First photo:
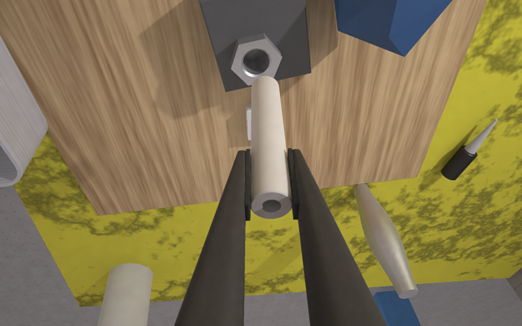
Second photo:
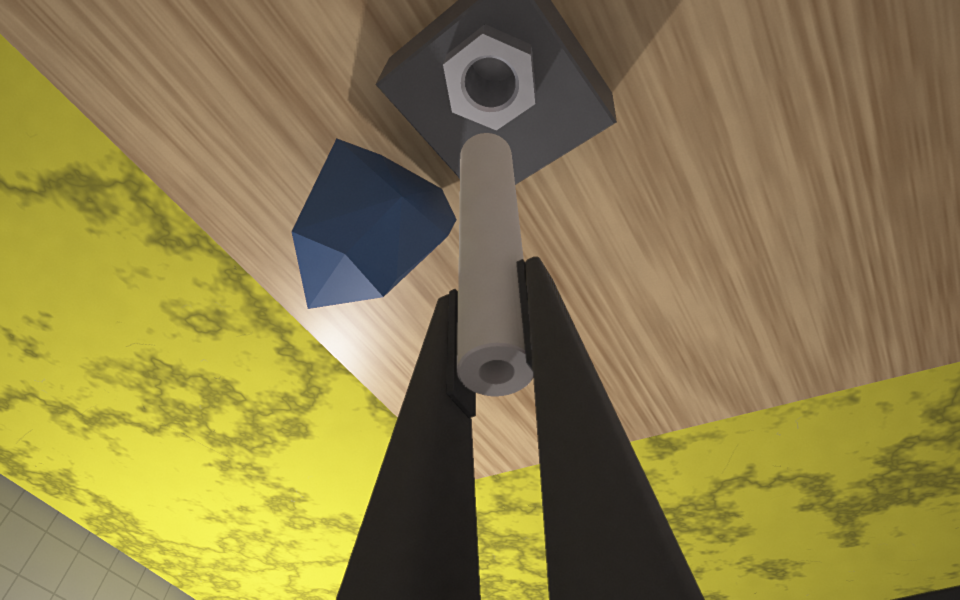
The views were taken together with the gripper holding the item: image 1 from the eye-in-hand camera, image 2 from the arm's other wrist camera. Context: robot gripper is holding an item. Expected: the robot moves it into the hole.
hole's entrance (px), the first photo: (256, 63)
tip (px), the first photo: (265, 88)
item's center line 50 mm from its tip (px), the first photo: (268, 144)
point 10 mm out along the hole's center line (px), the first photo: (258, 70)
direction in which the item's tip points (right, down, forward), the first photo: [-0.02, -0.66, 0.75]
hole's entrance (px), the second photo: (489, 84)
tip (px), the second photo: (486, 156)
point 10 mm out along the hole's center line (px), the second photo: (487, 97)
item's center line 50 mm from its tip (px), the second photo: (491, 259)
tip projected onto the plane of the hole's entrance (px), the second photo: (495, 97)
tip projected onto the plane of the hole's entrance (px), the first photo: (256, 55)
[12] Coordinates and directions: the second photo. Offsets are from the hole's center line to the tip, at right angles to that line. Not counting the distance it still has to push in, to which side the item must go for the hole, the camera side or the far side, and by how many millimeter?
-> To the camera side, 4.3 mm.
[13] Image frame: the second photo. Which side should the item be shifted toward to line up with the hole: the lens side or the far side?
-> the lens side
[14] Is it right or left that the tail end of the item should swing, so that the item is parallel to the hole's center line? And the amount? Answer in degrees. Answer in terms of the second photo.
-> left, 6 deg
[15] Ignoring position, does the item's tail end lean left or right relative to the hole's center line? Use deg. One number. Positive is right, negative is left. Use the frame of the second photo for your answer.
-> +6
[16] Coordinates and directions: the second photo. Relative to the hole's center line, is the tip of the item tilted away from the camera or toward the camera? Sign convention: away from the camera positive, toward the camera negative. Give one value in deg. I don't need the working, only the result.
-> +2
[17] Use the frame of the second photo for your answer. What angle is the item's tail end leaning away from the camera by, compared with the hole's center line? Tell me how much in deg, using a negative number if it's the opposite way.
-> -2
